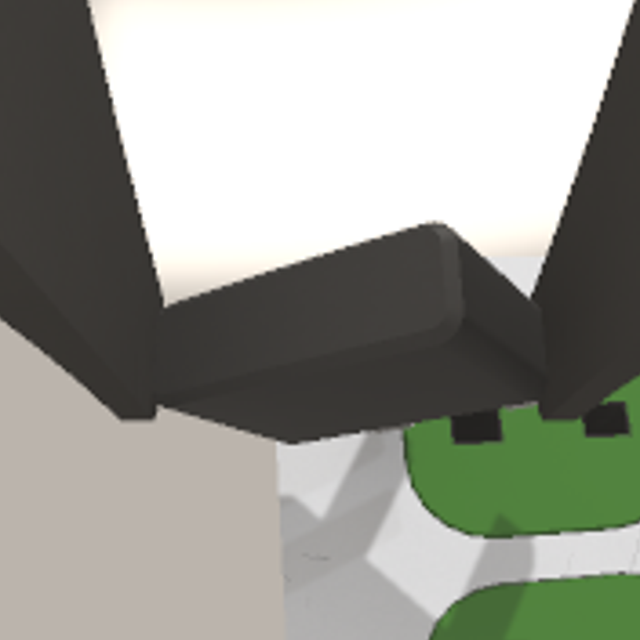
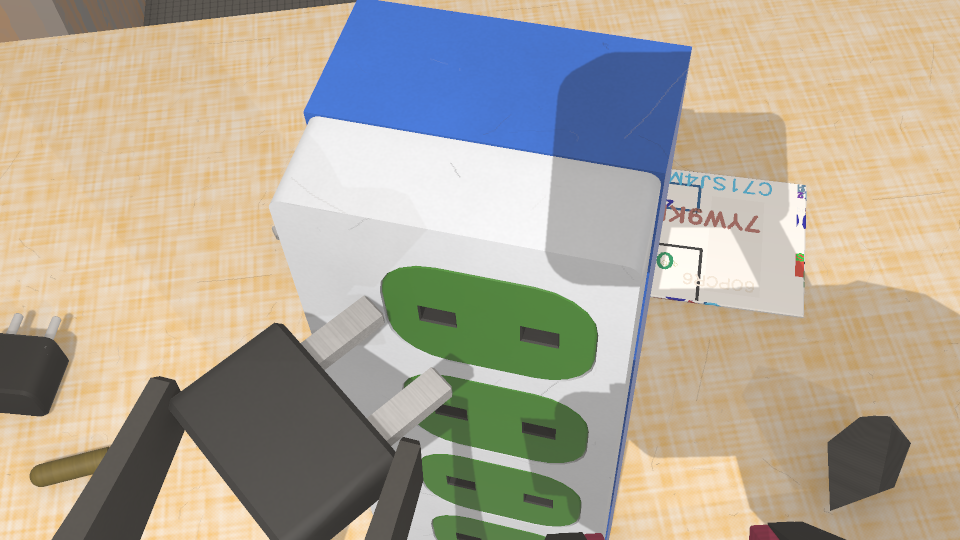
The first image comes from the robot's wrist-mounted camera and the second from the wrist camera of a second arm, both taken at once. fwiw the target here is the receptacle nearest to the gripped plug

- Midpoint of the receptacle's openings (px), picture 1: (542, 422)
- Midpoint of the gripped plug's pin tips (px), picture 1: (460, 406)
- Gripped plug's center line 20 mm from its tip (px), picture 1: (396, 374)
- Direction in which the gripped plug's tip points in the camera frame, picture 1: [0.56, 0.16, 0.81]
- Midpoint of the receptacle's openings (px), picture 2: (487, 327)
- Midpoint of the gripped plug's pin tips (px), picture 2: (409, 343)
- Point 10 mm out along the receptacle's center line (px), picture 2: (475, 368)
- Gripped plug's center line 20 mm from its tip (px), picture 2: (331, 404)
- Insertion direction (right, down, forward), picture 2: [0.25, -0.80, 0.54]
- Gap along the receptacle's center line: 8 mm
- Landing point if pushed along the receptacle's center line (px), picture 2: (420, 311)
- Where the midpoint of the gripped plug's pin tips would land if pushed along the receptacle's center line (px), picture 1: (452, 424)

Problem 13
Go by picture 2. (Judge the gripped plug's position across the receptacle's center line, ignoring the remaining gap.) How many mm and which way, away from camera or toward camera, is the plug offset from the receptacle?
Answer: 3 mm away from the camera.

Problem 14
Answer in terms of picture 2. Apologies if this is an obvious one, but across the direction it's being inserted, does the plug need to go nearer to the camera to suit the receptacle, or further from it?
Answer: nearer

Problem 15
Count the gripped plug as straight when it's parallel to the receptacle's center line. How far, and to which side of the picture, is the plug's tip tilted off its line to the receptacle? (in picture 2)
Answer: 33° to the right

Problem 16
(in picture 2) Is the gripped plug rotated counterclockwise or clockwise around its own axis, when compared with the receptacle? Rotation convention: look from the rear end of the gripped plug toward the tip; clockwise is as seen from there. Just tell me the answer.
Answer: Clockwise

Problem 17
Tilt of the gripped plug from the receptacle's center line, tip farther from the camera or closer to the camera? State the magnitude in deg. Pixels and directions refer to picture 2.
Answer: 12° closer

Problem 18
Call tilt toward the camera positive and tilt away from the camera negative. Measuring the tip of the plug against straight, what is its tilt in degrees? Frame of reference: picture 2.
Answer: +12°
